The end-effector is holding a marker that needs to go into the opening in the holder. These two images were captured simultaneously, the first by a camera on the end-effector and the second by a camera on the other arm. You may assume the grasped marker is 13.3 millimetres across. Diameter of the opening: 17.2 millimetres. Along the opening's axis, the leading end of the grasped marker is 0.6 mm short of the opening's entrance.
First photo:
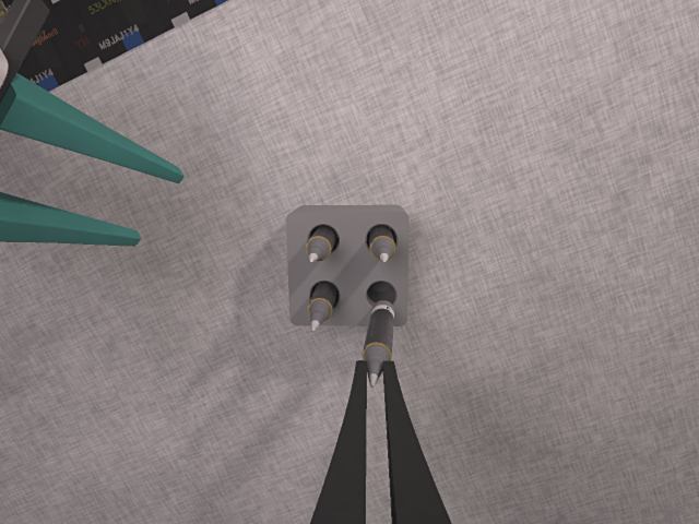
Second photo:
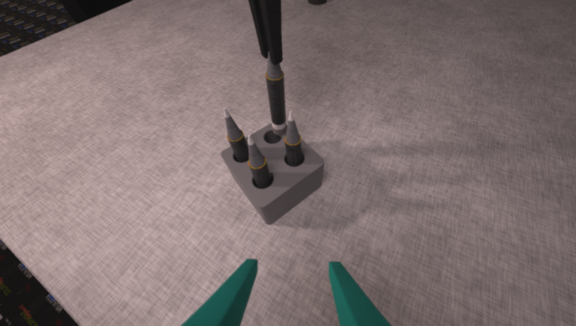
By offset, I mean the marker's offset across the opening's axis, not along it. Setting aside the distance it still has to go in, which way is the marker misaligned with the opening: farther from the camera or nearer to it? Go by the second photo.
Farther
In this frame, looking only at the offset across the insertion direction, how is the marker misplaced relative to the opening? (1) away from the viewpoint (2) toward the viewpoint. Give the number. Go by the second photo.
1
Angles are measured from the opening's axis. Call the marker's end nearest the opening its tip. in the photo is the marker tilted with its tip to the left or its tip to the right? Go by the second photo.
left
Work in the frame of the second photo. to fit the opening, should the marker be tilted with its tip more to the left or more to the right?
right
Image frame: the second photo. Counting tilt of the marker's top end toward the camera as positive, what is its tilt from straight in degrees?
4°
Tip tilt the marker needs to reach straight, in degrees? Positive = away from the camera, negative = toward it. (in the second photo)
-4°
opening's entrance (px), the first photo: [381, 295]
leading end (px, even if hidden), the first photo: [383, 310]
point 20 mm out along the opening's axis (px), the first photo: [382, 306]
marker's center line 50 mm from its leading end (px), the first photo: [378, 344]
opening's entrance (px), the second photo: [273, 136]
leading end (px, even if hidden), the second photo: [279, 130]
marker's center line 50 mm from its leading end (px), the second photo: [275, 89]
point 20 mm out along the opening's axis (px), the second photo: [270, 121]
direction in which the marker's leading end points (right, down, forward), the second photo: [-0.01, 0.54, 0.84]
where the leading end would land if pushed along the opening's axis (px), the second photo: [279, 130]
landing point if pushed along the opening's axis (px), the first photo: [383, 310]
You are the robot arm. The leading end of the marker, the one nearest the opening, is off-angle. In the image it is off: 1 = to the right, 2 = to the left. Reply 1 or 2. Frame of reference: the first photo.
1
